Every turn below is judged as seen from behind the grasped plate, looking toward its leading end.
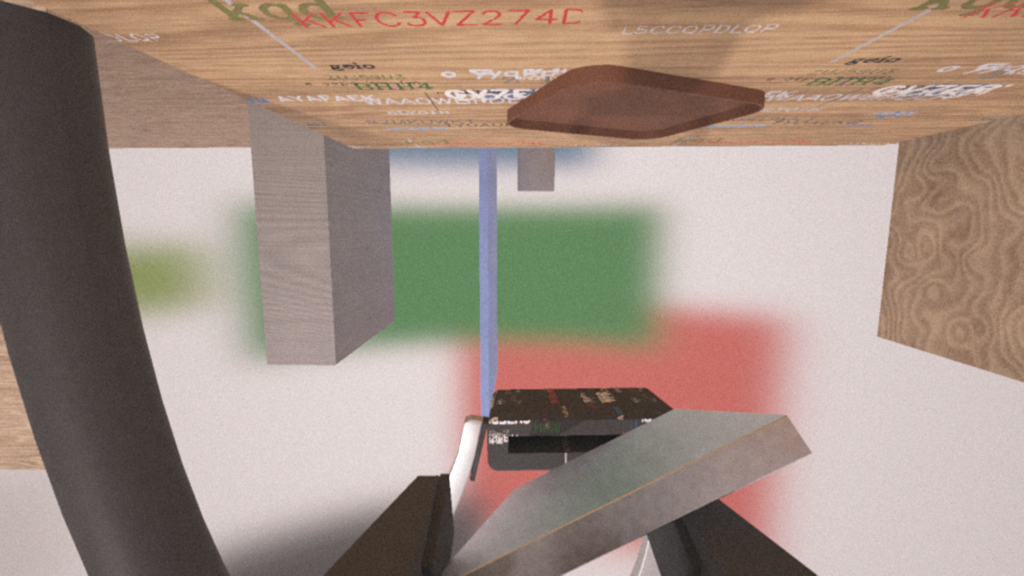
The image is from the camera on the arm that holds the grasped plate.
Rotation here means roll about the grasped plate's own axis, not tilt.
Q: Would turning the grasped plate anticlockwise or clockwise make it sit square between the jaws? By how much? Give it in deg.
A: 25 deg clockwise
